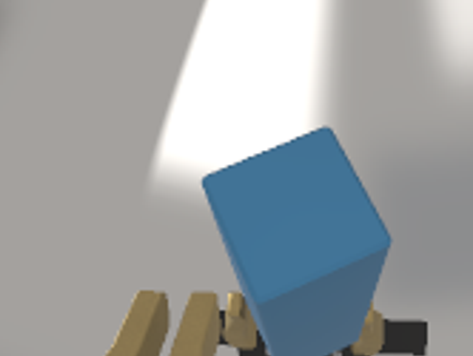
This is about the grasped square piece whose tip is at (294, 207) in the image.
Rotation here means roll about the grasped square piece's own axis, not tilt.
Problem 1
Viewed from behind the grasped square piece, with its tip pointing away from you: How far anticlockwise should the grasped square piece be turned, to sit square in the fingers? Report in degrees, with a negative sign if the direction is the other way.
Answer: 28

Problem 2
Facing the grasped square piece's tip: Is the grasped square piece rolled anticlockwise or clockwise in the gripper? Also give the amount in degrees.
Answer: 28 degrees anticlockwise

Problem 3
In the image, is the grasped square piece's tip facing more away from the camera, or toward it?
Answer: toward

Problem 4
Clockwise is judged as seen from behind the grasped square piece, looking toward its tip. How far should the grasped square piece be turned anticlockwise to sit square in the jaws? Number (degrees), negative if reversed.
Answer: 28

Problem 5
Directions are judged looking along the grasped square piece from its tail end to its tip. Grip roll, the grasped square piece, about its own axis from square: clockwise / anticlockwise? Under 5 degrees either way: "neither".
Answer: clockwise
